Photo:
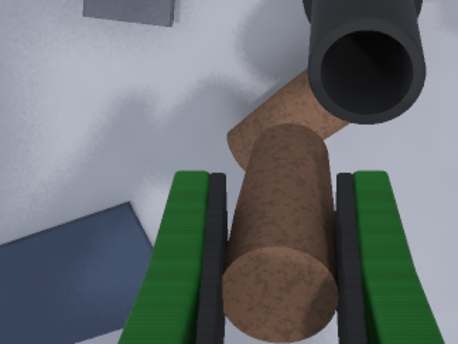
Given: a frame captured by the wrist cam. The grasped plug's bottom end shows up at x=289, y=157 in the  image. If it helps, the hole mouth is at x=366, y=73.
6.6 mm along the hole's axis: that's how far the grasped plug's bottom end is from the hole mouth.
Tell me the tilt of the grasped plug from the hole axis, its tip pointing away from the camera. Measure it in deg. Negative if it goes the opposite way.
-2.9
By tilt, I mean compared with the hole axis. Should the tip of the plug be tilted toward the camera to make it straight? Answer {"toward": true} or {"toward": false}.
{"toward": false}
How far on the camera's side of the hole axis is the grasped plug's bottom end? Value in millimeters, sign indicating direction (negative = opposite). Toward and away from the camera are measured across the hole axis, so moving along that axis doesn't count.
-12.1
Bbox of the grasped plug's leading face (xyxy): [251, 123, 328, 189]
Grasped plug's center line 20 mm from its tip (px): x=283, y=233
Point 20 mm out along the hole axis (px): x=369, y=132
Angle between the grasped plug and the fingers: 9.9°
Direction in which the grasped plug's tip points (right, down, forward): [0.05, -0.37, 0.93]
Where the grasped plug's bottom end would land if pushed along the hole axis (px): x=291, y=137
